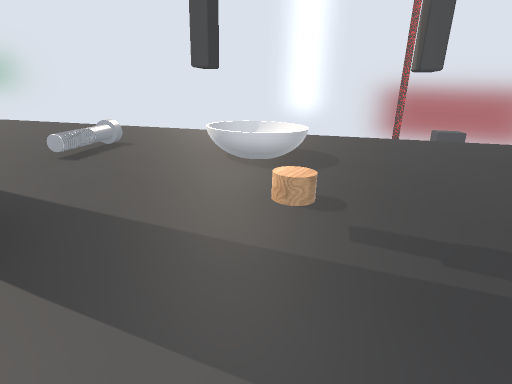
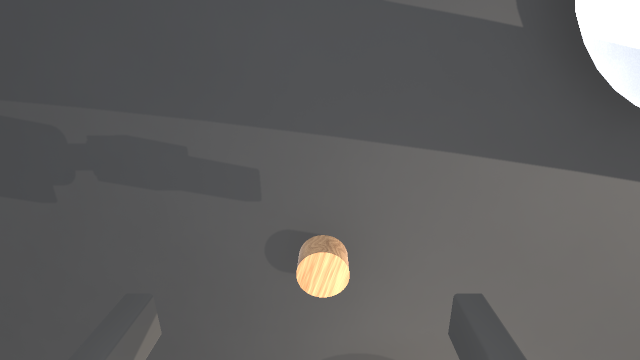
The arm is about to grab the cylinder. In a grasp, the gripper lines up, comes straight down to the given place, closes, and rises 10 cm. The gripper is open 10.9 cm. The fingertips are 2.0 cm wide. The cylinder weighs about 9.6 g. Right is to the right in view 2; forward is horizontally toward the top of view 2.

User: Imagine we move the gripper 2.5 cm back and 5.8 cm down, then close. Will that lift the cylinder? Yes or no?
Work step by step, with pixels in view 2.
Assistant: Open fingertips: [215, 276] and [407, 275]
Their height above the table: 2.8 cm
Way in: clear.
Between the pads: nothing. They close 0.8 cm short of it.
Answer: No
